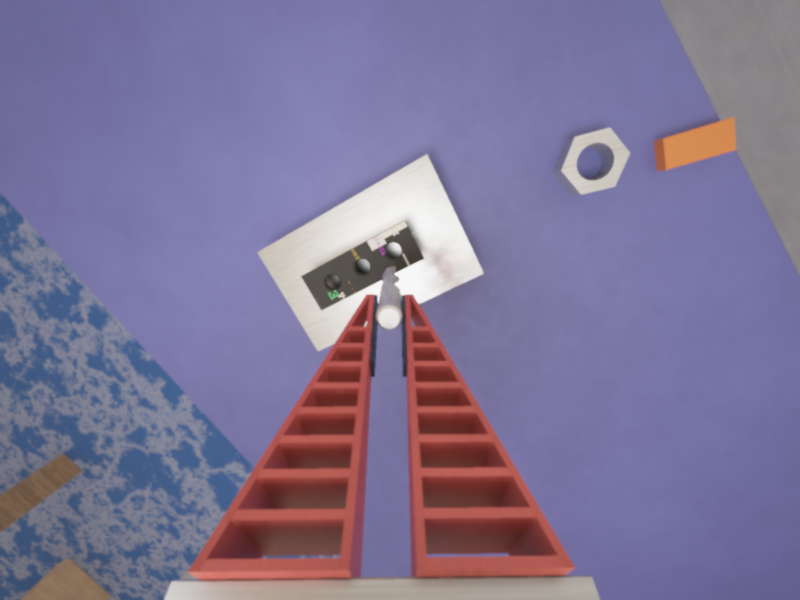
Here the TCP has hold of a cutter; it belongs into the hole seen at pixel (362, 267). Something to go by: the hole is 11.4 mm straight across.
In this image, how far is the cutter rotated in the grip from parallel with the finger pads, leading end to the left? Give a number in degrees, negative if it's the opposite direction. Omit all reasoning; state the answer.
0
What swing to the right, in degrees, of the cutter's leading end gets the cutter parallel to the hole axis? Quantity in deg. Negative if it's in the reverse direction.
7
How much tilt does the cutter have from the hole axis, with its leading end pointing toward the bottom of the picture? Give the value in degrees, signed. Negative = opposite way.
0
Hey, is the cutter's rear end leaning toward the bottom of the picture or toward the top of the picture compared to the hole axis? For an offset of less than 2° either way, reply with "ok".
ok
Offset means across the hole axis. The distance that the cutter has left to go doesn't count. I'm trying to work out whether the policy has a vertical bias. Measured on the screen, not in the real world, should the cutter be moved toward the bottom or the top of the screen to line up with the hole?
Top
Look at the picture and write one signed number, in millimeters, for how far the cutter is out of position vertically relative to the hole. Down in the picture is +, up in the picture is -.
+1.4 mm
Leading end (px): [391, 273]
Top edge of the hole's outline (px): [361, 259]
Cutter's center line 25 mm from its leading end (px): [390, 282]
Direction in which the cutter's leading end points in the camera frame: [-0.01, -0.28, 0.96]
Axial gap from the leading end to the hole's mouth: 12.4 mm
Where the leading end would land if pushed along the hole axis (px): [393, 269]
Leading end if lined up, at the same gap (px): [358, 270]
